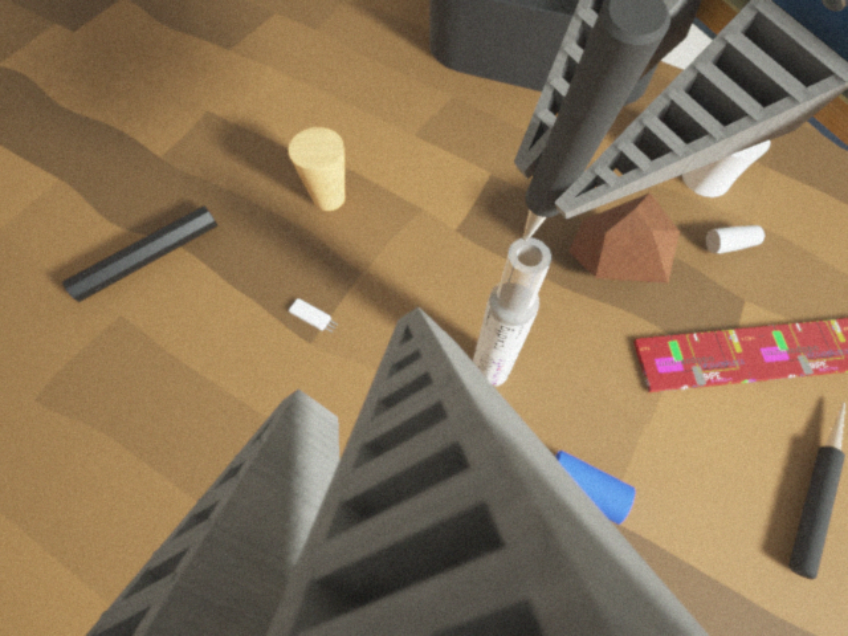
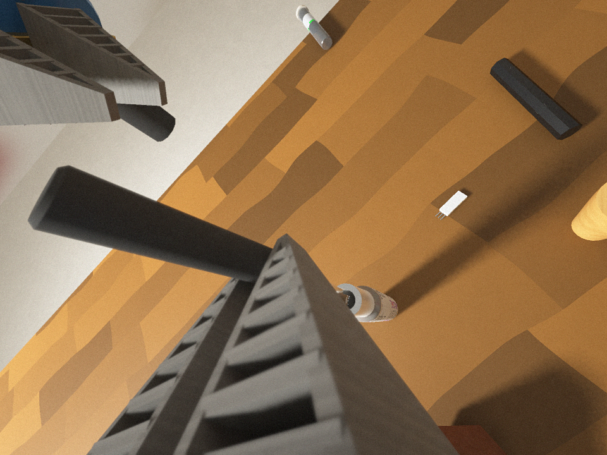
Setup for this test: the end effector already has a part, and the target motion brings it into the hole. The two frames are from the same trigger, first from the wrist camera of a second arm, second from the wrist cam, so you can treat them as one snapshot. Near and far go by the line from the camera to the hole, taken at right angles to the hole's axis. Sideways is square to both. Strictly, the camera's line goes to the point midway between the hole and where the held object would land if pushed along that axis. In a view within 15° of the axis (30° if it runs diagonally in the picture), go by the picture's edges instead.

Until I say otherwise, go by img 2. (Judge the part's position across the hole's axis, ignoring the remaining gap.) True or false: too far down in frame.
False
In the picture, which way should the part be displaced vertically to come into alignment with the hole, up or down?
Down
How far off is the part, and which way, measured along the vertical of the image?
3 mm toward the top
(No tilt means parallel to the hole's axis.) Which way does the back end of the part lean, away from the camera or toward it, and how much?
Away from the camera, 12 degrees.
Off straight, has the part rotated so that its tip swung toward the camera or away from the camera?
Toward the camera
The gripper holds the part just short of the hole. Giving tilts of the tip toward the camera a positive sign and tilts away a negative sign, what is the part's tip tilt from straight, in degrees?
+12°
